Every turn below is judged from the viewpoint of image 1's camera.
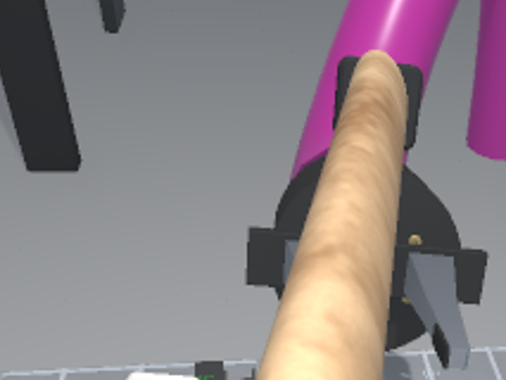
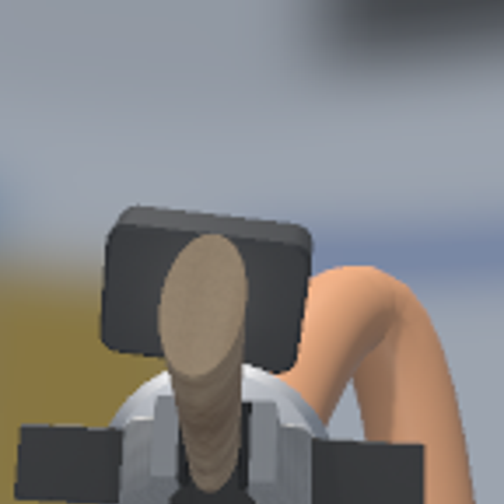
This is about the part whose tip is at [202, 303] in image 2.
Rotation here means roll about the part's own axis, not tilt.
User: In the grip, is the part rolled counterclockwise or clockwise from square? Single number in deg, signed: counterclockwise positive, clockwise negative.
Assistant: +7
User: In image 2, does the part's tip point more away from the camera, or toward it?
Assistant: toward
